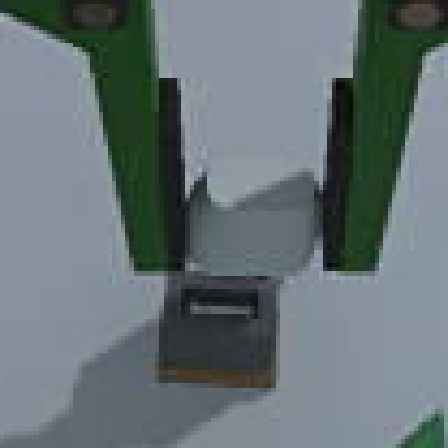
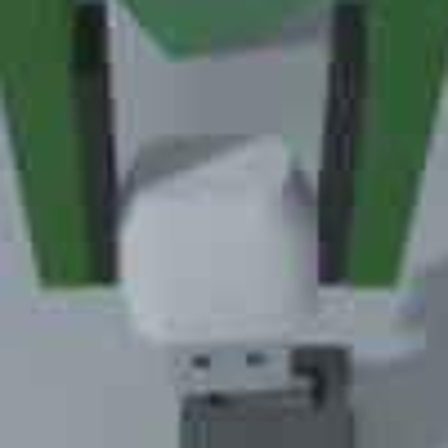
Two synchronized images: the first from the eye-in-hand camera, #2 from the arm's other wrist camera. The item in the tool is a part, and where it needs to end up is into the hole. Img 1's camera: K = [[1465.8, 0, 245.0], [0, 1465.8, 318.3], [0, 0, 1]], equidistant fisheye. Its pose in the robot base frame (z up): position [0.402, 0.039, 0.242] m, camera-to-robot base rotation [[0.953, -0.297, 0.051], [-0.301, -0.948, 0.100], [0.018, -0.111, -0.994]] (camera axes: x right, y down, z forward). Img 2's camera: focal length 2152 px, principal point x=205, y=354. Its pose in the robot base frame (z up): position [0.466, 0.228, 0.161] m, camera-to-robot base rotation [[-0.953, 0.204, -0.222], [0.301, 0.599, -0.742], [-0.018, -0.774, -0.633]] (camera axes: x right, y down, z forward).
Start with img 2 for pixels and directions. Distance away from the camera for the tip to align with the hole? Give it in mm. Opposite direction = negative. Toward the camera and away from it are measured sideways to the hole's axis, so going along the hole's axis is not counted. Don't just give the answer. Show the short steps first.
Img 2: tip at x=232, y=375, hole at x=266, y=385
Img 1: tip at x=243, y=277, hole at x=220, y=302
Let g be the gap along the axis, d the offset away from img 2's camera, and s the offset to the right in img 2
s ≈ -3.4 mm
In img 2 it looks 1.1 mm out along the axis: 0.52 g + 0.85 d + 0.01 s = 1.1
In img 1 it looks 4.0 mm out along the axis: 0.43 g - 0.9 d - 0.05 s = 4.0
Solving: g = 5.1 mm, d = -1.8 mm
Final answer: 1.8

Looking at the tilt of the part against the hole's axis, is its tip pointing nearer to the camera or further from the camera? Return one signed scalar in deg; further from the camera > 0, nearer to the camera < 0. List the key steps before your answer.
If it were straight, the part would be seen about 32° from end-on
It's seen about 36° from end-on
Its back end leans 36 - 32 = 4° further from the camera, so its tip points nearer to the camera
Final answer: -4
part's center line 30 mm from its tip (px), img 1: x=259, y=192
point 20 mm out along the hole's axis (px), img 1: x=223, y=242
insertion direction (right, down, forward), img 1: [-0.04, 0.42, 0.91]
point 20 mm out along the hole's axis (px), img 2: x=263, y=277
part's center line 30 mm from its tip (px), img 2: x=211, y=183
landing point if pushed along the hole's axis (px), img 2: x=234, y=401
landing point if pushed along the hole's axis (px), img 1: x=242, y=291

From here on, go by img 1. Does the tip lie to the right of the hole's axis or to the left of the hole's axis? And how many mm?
right, 3.3 mm

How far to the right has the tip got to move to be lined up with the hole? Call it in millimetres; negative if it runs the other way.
-3.3
